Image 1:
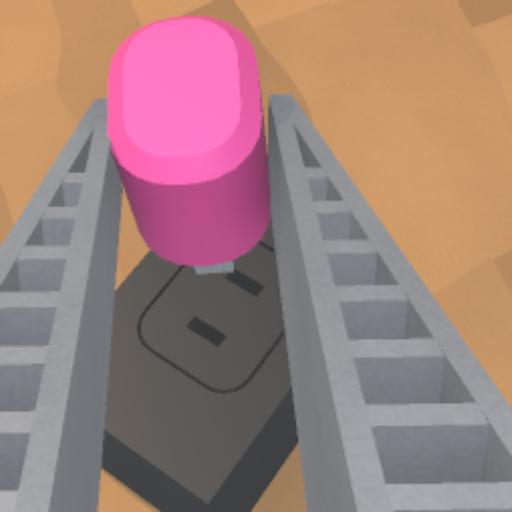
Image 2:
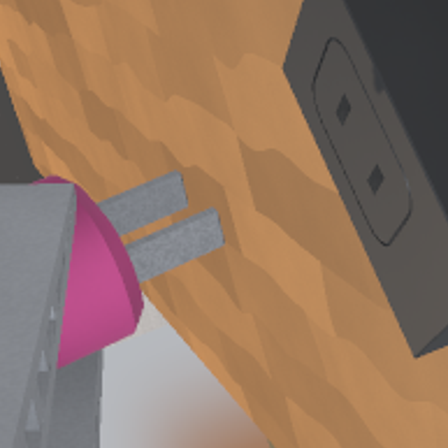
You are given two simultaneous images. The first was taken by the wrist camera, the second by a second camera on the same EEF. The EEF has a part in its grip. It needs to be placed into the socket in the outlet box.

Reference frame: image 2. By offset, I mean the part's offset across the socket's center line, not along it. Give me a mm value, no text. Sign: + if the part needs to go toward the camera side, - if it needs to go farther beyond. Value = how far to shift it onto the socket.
-1.0
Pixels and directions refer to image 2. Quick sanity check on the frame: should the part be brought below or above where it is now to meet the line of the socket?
Above
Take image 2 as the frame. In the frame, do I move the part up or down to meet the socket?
up
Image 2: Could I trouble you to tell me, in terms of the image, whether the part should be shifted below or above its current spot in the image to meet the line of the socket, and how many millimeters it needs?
Above, 0.9 mm
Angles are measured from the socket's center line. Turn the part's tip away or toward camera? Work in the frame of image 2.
toward
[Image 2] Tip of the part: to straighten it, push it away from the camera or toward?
Toward
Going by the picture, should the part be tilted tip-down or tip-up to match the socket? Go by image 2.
tip-down
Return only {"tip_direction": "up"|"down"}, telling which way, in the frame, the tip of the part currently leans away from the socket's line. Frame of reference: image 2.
{"tip_direction": "up"}
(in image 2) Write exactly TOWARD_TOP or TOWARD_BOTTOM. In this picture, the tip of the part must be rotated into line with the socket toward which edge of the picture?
TOWARD_BOTTOM
